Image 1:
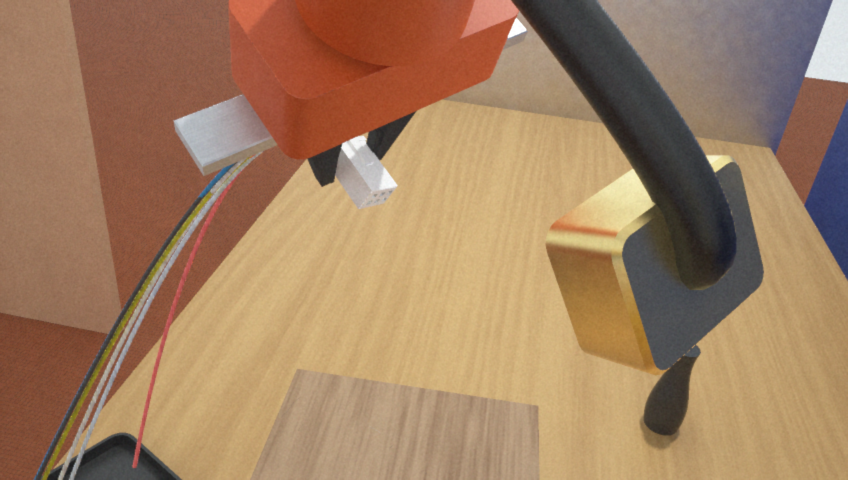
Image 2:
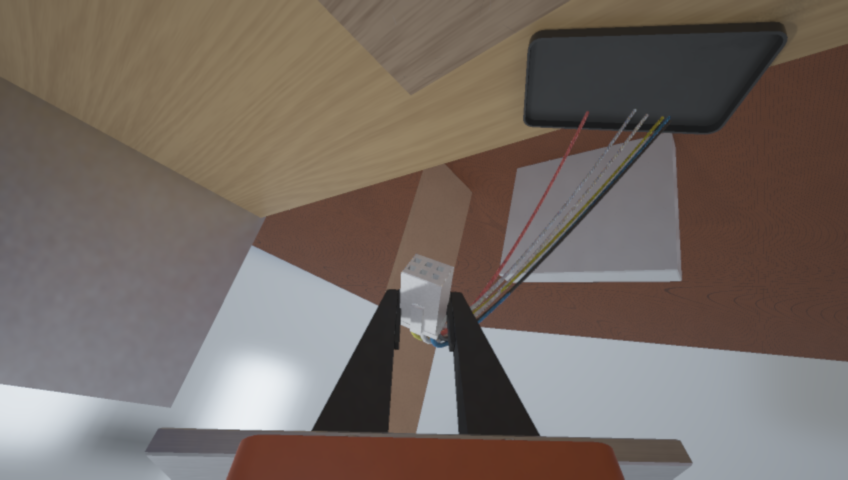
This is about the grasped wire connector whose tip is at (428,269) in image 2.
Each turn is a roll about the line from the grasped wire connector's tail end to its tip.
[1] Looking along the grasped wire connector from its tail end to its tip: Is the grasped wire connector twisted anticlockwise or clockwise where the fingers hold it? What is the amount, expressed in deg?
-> Anticlockwise, 26°
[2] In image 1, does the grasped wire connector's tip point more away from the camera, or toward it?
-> Toward
